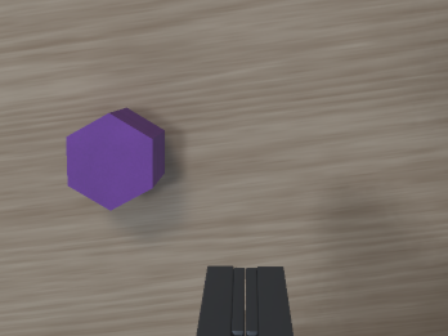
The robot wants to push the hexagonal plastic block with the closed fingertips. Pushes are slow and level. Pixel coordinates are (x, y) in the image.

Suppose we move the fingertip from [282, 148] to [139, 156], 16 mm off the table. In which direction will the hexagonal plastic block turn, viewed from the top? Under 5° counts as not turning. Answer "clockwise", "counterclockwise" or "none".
none
